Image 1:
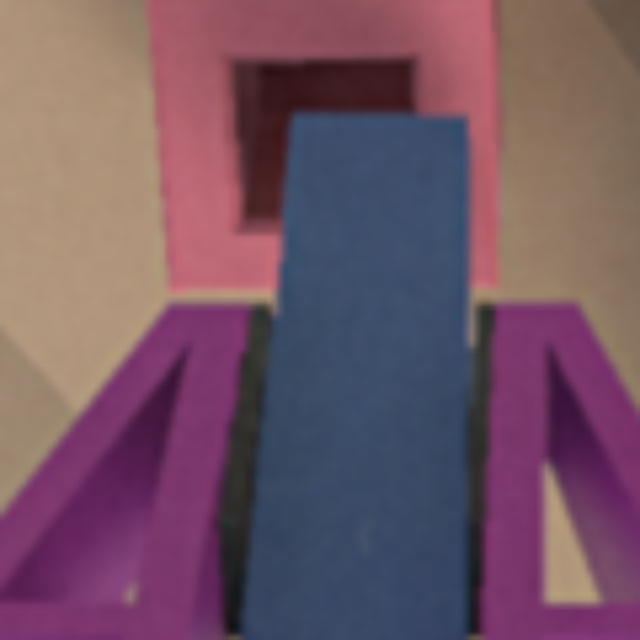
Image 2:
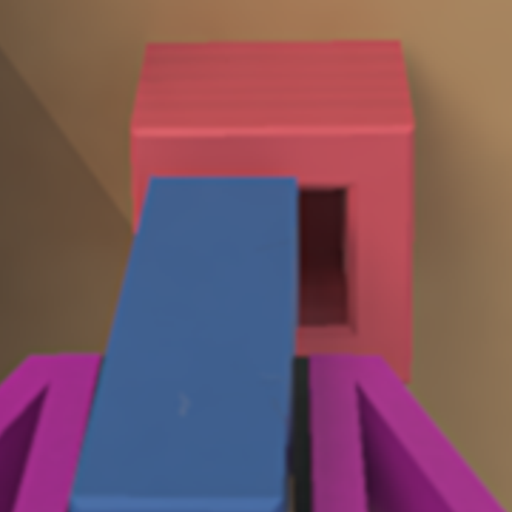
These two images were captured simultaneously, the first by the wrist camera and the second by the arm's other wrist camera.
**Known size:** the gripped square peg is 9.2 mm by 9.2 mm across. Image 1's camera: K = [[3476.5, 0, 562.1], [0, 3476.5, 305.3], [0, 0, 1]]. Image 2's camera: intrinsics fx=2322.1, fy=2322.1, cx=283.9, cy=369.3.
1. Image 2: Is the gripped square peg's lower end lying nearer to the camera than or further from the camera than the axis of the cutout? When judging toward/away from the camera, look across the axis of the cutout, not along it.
nearer
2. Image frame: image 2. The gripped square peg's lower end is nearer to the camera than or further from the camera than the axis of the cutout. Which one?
nearer
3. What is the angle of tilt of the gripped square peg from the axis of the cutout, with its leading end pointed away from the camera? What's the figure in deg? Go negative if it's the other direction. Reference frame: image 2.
3
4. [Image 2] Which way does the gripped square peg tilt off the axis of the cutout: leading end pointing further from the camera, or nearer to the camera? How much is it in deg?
3 deg further
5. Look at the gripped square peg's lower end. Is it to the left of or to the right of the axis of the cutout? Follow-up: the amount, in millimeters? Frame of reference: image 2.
3.2 mm left
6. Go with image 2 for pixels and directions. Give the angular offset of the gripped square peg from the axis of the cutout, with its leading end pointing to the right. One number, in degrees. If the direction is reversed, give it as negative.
1
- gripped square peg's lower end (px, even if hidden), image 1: (384, 187)
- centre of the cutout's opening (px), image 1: (325, 145)
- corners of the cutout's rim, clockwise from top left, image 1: (230, 64), (412, 63), (418, 224), (240, 226)
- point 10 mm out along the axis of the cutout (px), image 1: (313, 234)
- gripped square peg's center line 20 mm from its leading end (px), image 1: (373, 395)
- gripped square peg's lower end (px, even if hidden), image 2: (224, 243)
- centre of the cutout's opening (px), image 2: (274, 261)
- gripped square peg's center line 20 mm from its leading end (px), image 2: (209, 357)
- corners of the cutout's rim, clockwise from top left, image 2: (197, 192), (348, 191), (348, 329), (201, 330)
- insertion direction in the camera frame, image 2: [0.00, -0.41, 0.91]
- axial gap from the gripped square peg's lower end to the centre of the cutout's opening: 1.4 mm
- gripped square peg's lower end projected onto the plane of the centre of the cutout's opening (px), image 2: (225, 236)
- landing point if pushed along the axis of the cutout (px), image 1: (385, 175)
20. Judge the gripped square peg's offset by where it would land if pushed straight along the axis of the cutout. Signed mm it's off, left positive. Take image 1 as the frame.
-3.3 mm
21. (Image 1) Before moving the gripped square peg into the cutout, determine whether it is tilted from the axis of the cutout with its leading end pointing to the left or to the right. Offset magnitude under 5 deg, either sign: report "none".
none
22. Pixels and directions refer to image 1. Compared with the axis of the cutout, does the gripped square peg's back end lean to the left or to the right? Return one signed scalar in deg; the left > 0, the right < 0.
-1
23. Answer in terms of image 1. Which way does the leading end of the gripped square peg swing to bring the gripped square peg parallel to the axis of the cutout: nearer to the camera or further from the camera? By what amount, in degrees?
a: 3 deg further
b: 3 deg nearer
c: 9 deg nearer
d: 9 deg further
a
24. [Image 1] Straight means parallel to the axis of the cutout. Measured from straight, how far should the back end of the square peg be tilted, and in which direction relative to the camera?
3°, toward the camera
